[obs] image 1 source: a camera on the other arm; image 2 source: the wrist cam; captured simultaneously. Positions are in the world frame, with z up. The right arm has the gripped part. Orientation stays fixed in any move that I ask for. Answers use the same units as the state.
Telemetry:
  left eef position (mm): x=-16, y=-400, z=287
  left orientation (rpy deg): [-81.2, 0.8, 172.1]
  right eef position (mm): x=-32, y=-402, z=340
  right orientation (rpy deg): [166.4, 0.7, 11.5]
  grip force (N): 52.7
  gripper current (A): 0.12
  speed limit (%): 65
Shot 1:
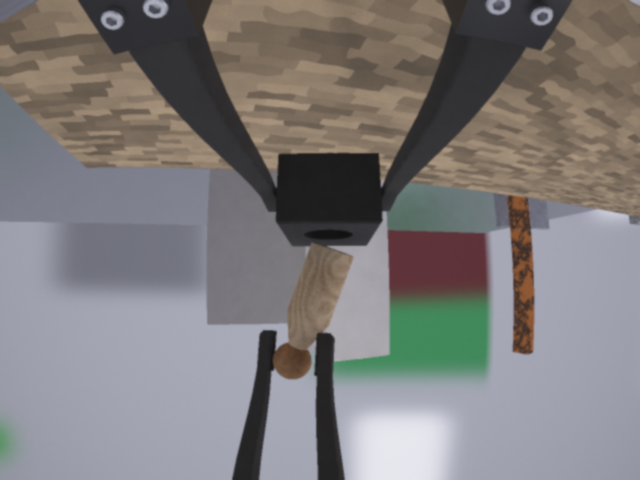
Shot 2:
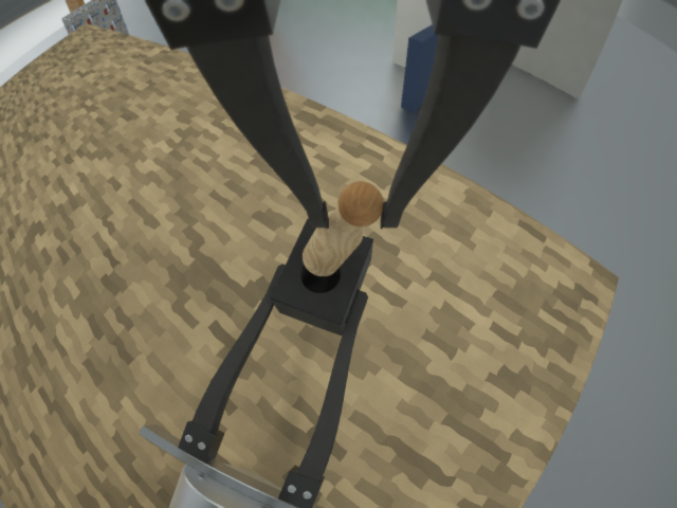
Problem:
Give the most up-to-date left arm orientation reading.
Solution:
[-81.2, 0.8, 172.1]
